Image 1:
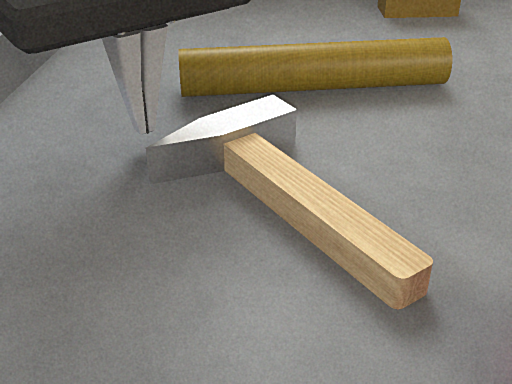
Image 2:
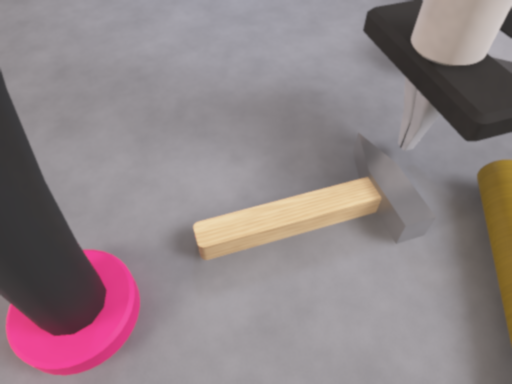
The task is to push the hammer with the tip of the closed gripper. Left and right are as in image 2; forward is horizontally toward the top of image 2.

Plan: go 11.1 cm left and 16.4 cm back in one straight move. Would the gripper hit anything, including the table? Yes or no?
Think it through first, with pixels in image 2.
Path of the gripper's tip: (405, 146) to (307, 306)
Height above the table: 1.4 cm to 1.4 cm
After 3.1 cm, a finger hits the hammer at (395, 162).
Answer: Yes
